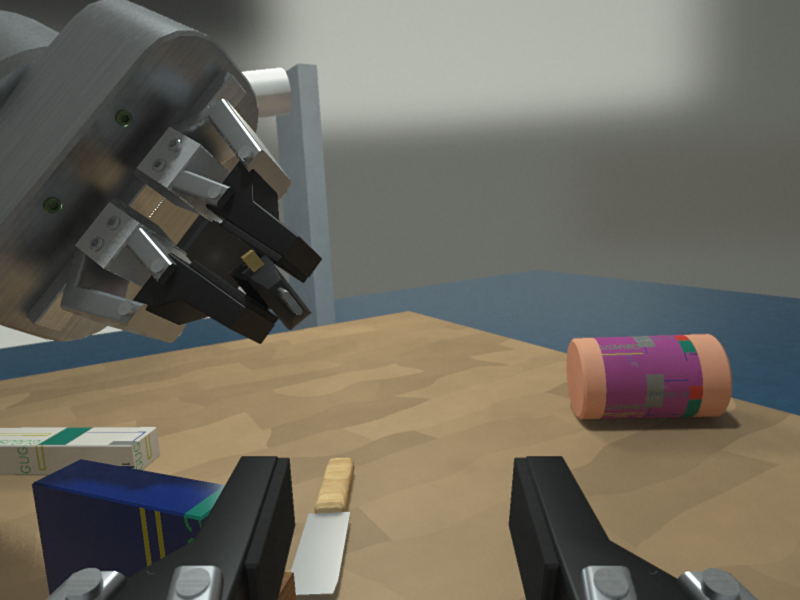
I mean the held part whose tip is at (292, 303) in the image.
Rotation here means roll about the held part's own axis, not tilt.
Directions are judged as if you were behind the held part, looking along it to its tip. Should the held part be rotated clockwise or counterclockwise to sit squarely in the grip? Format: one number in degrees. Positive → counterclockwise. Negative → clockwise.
-16
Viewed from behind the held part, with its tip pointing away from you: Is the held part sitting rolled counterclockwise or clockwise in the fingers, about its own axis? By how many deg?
16° counterclockwise
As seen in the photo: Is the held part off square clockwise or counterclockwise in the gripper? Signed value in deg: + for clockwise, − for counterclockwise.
16
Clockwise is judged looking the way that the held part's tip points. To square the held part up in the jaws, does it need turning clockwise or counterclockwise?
Clockwise
